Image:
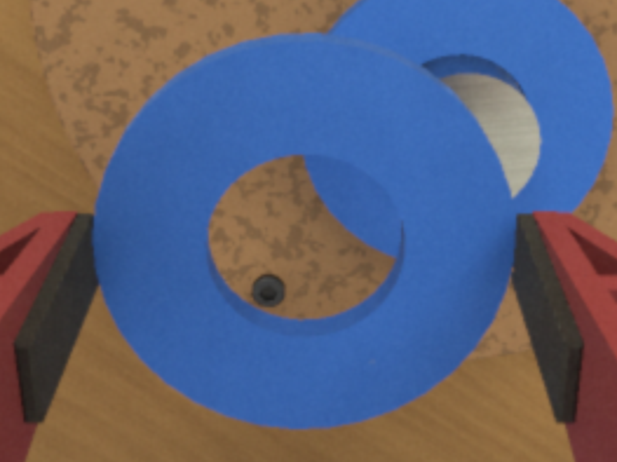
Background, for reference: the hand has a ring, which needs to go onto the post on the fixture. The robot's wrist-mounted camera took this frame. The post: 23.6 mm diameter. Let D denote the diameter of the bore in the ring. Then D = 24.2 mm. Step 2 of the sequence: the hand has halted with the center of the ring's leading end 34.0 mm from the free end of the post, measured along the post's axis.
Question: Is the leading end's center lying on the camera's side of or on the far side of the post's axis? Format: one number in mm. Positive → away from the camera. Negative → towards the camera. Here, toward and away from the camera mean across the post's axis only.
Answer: -6
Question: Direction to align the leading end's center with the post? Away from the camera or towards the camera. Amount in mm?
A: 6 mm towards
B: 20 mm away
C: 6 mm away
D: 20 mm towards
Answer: C
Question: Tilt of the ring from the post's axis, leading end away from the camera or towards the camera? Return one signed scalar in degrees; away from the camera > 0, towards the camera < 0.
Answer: +1
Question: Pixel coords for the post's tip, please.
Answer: (464, 146)
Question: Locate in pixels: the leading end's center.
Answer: (305, 233)
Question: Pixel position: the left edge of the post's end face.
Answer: (389, 160)
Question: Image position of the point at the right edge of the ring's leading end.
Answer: (506, 194)
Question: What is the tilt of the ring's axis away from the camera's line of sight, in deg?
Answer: 23
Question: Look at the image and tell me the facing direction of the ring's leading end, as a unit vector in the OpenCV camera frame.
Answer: [-0.04, -0.35, 0.93]
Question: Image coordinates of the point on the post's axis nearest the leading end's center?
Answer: (499, 240)
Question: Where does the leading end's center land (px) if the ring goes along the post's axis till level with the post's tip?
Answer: (306, 140)
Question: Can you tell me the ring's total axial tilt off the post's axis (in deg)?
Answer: 2
